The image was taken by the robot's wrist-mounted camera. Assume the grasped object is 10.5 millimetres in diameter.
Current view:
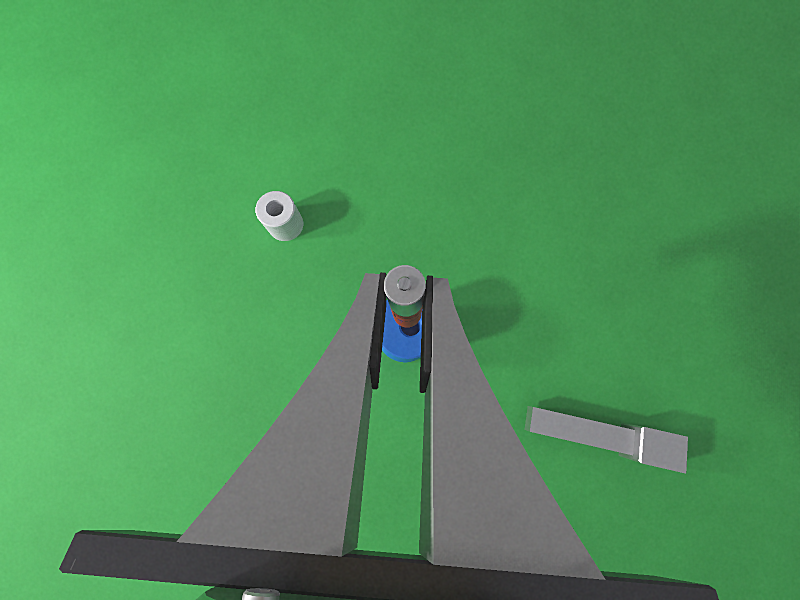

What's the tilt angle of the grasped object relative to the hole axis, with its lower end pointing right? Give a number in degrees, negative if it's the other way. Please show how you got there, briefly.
Lower end at (407,313)
30 mm back along its center line: (405,296)
If it were straight, that would be at (412,294)
The difference has a component of 6.5 px left
At about 3.47 px/mm, that's 6.5 / 3.47 = 1.9 mm
Its top leans asin(1.9 / 30) = 4° that way, so its lower end points right
Answer: +4
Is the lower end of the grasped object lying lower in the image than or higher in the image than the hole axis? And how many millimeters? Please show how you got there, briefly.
Lower end at (407,313), hole at (410,325)
Gap along the axis ≈ 68.9 mm
Pushed straight in, it lands at (401,336)
Its miss has a component of 10.5 px down in the image
Scale that way ≈ 1.76 px/mm
Offset = 10.5 / 1.76 = 6.0 mm
Answer: 6.0 mm lower
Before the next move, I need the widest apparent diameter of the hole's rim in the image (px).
20
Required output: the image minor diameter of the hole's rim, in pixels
20
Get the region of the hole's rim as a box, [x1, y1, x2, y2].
[400, 315, 420, 335]
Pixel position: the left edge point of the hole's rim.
(400,325)
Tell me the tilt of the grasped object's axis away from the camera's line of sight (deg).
9
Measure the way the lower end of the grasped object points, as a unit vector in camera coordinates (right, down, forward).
[0.05, 0.18, 0.98]
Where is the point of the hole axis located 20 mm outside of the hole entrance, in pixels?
(413,319)
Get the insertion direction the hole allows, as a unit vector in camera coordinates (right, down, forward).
[-0.01, 0.20, 0.98]
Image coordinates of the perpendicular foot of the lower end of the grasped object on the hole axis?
(421,298)
